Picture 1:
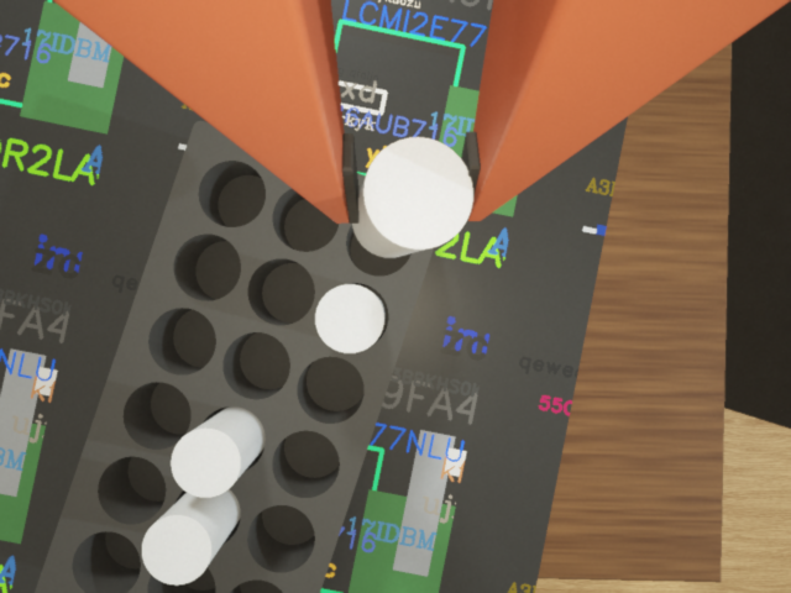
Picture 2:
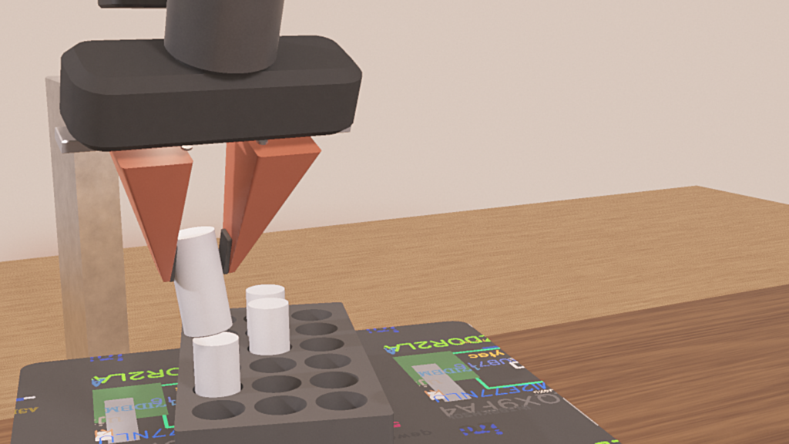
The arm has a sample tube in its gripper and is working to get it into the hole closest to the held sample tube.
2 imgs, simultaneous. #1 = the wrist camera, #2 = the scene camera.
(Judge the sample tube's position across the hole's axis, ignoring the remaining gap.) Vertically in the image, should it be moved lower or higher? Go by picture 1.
Lower
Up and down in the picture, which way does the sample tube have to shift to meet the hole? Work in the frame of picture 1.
Down
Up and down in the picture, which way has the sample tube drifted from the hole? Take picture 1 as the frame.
Up
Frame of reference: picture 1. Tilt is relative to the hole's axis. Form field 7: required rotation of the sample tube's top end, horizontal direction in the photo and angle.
Left, 7°
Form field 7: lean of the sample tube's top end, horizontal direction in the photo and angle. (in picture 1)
Right, 7°
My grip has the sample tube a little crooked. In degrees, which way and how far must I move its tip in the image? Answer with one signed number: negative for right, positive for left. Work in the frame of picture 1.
-7°
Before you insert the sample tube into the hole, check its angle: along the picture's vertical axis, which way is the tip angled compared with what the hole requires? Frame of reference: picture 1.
Up
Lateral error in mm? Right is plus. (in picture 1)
3.8 mm
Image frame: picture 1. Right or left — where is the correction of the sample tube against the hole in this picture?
Left
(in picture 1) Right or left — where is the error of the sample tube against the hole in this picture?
Right
